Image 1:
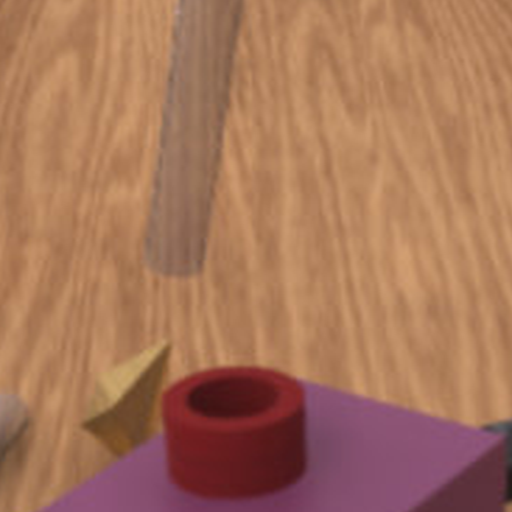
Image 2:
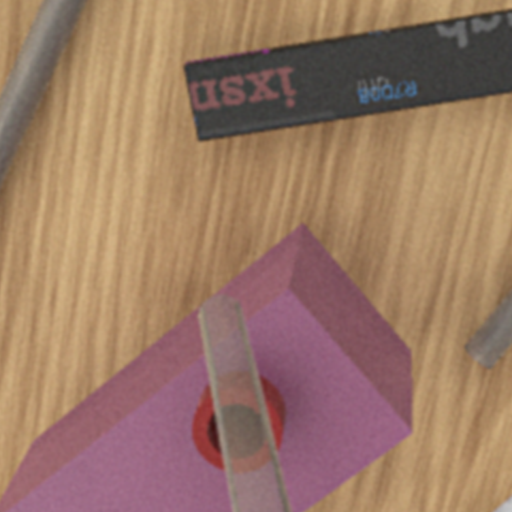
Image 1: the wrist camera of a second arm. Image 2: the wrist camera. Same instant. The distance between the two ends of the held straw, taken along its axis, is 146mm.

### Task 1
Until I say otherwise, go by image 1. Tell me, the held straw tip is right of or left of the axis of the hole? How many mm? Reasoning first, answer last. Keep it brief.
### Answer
Tip at (173, 264), hole at (233, 397)
Gap along the axis ≈ 7.8 mm
Pushed straight in, it lands at (177, 315)
Its miss has a component of 49.8 px left
Scale that way ≈ 7.43 px/mm
Offset = 49.8 / 7.43 = 6.7 mm
So: Left, 6.7 mm

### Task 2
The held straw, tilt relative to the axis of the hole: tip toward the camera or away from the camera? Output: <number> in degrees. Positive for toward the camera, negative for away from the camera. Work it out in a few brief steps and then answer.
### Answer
If it were straight, the held straw would be seen about 67° from end-on
It's seen about 66° from end-on
Its back end leans 67 - 66 = 1° toward the camera, so its tip points away from the camera
So: -1

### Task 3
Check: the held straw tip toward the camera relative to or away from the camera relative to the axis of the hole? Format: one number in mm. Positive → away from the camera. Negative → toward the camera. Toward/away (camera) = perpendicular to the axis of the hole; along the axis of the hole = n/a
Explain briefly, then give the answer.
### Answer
Image 1: tip at (173, 264), hole at (233, 397)
Image 2: tip at (220, 315), hole at (237, 431)
Let g be the gap along the axis, d the offset away from image 1's camera, and s the offset to the right in image 1
s ≈ -6.7 mm
In image 1 it looks 18.8 mm out along the axis: 0.9 g + 0.45 d + 0.01 s = 18.8
In image 2 it looks -20.7 mm out along the axis: 0.41 g - 0.91 d - 0.06 s = -20.7
Solving: g = 7.6 mm, d = 26.6 mm
So: 26.6

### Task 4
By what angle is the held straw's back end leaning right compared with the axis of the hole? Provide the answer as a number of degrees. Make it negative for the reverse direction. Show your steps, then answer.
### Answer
Tip at (173, 264)
30 mm back along its center line: (203, 55)
If it were straight, that would be at (157, 52)
The difference has a component of 45.5 px right
At about 7.64 px/mm, that's 45.5 / 7.64 = 6.0 mm
Its back end leans asin(6.0 / 30) = 12° that way, so its tip points left
So: 12
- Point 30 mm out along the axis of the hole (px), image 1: (219, 176)
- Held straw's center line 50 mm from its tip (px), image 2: (246, 436)
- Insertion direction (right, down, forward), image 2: [0.05, -0.44, 0.90]
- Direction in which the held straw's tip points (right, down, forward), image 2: [-0.14, -0.49, 0.86]
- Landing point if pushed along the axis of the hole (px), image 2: (225, 302)
